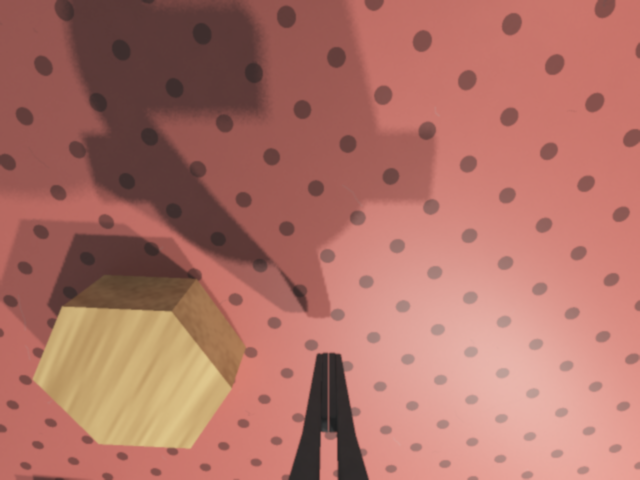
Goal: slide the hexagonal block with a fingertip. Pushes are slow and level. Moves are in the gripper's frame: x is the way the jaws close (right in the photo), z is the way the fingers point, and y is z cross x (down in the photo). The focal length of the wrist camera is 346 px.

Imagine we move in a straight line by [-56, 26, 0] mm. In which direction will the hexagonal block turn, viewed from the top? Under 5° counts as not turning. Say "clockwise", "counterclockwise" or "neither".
clockwise
